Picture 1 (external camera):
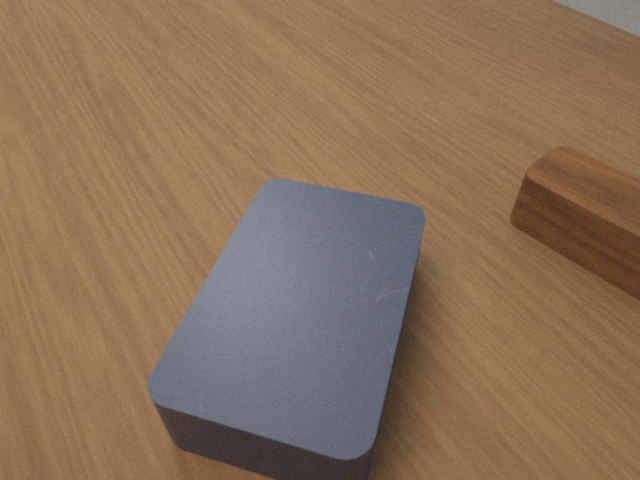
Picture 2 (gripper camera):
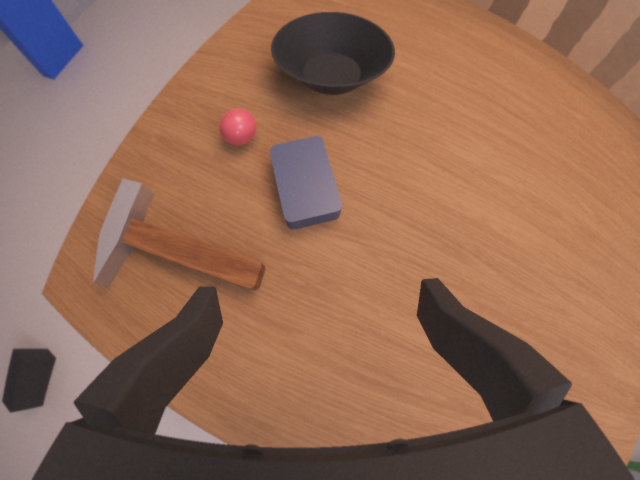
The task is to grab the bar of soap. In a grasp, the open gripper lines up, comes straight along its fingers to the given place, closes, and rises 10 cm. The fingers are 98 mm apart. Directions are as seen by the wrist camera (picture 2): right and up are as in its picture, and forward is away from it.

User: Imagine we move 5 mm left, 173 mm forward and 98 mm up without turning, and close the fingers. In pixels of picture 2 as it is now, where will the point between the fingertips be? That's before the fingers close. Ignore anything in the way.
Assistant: [315, 175]

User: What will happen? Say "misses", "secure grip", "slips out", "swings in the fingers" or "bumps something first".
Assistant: secure grip

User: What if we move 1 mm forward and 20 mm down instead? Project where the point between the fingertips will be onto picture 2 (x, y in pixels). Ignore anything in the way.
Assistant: [319, 344]

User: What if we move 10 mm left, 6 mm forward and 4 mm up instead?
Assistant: [298, 293]

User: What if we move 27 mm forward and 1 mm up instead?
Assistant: [319, 293]

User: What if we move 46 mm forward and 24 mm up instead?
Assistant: [319, 250]
